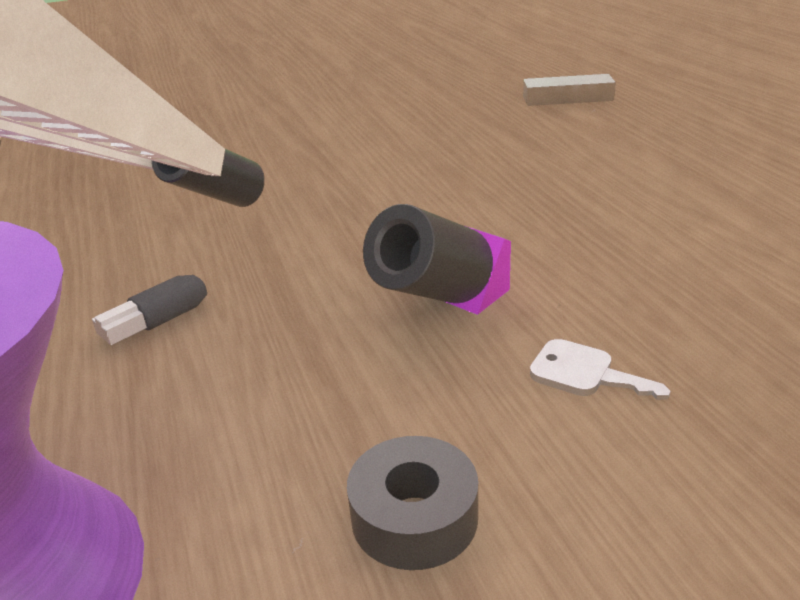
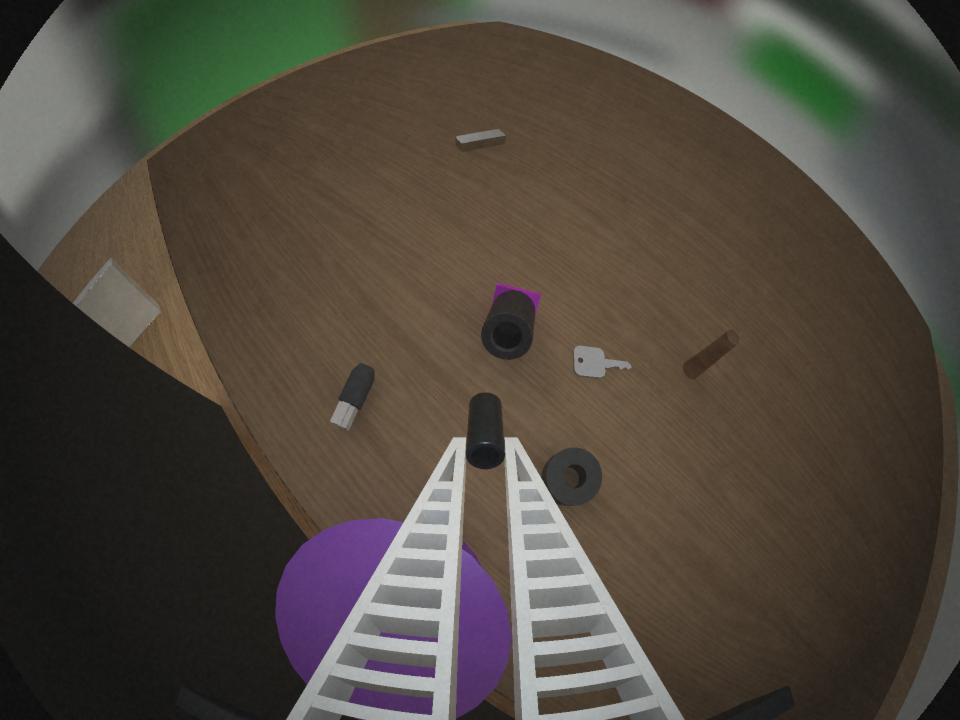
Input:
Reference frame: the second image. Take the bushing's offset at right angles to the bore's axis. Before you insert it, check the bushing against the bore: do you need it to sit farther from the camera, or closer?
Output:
Farther

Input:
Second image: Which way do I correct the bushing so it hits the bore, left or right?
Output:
right

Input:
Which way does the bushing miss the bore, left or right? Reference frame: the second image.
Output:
left

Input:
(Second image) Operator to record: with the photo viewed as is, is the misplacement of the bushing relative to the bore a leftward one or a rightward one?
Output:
Leftward

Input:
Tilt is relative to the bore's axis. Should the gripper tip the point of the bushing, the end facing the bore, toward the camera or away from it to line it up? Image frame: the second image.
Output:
Toward the camera

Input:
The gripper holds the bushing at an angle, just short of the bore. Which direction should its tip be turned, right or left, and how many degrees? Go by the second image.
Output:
Right, 9 degrees
